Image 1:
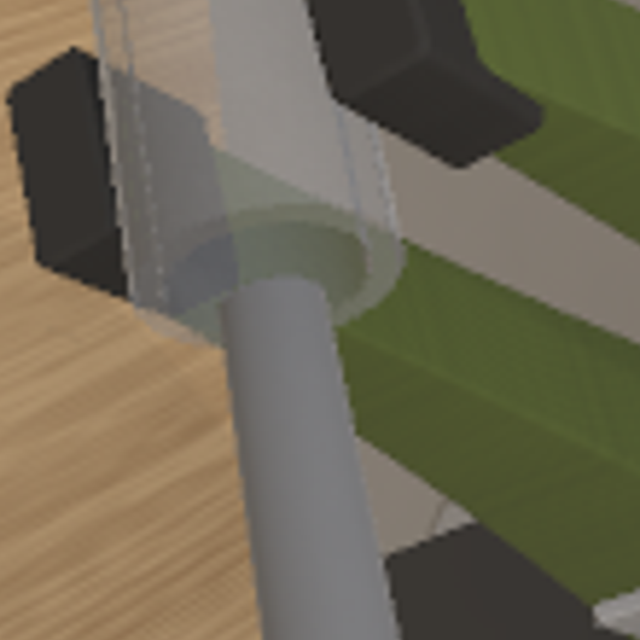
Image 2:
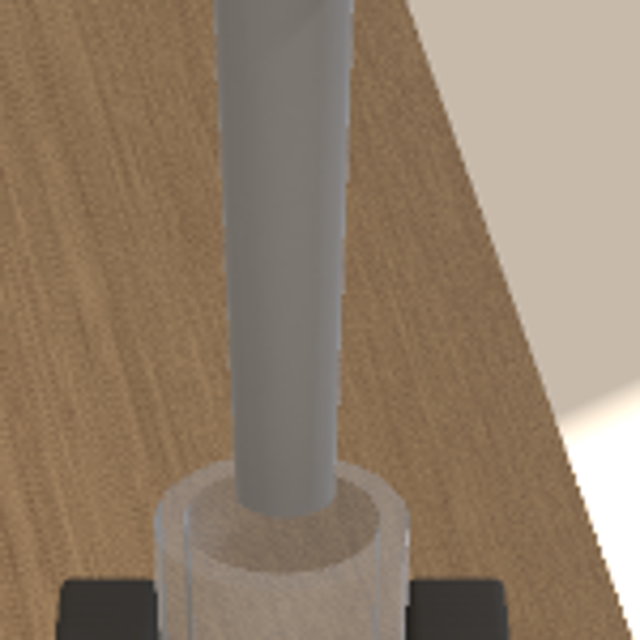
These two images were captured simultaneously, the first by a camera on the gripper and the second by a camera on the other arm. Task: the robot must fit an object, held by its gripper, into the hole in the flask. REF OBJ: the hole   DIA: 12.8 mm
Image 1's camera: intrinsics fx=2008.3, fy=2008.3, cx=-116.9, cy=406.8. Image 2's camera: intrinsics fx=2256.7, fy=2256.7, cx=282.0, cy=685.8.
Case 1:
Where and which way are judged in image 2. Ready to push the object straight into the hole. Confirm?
Yes. It's lined up and straight, so slide it straight in.
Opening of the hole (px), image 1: [266, 280]
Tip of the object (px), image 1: [271, 304]
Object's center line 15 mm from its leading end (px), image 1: [310, 529]
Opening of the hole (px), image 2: [281, 518]
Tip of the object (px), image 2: [284, 490]
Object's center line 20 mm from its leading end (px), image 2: [283, 204]
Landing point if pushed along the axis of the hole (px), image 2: [284, 516]
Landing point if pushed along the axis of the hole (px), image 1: [266, 277]
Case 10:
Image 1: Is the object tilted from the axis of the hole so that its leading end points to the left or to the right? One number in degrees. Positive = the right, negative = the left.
0
